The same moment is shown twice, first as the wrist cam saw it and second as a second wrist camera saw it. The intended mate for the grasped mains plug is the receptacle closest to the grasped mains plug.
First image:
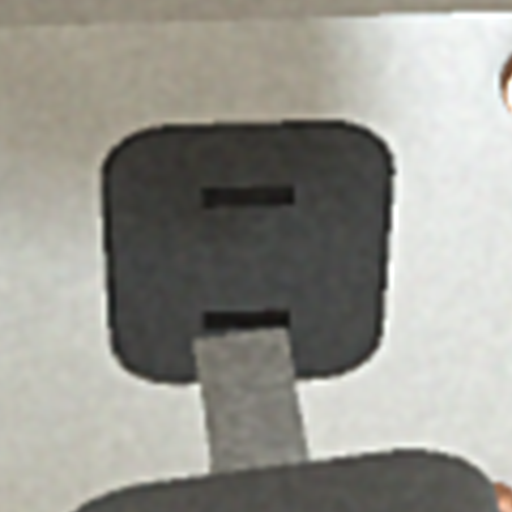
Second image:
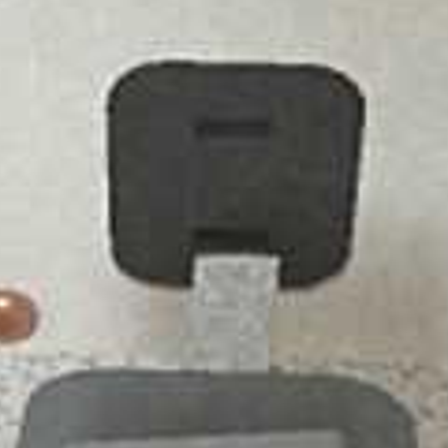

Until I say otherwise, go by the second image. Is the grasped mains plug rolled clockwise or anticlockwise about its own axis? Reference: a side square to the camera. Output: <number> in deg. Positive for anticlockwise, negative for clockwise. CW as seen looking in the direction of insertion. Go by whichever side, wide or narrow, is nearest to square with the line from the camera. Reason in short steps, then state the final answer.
Across its leading end, its midline runs from (202, 314) to (281, 316)
Square to the camera, that would run from (202, 311) to (280, 319)
So it's rolled about 6° anticlockwise
Answer: 6
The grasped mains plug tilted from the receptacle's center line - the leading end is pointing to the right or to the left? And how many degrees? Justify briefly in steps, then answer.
Leading end at (241, 315)
10 mm back along its center line: (232, 410)
If it were straight, that would be at (241, 410)
The difference has a component of 8.5 px to the left
At about 13.07 px/mm, that's 8.5 / 13.07 = 0.7 mm
Its back end leans asin(0.7 / 10) = 4° that way, so its leading end points to the right
Answer: 4° right
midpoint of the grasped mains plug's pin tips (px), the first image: (246, 401)
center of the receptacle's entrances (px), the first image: (247, 260)
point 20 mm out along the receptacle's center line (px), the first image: (262, 458)
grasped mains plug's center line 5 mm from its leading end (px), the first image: (254, 453)
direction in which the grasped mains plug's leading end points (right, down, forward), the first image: [-0.11, -0.70, 0.70]
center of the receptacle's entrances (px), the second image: (232, 183)
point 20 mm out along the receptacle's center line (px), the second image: (230, 357)
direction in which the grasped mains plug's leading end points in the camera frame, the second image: [0.11, -0.71, 0.70]
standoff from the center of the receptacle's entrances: 15.0 mm
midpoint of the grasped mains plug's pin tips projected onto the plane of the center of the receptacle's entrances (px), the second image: (243, 188)
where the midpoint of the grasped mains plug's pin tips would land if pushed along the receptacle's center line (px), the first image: (235, 255)
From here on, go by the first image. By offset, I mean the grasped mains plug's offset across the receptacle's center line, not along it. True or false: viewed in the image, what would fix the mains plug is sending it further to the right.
True
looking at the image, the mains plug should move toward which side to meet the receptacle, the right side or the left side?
the right side
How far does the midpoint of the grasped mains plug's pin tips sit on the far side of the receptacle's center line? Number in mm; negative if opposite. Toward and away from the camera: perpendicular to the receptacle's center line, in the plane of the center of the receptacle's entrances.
-0.6
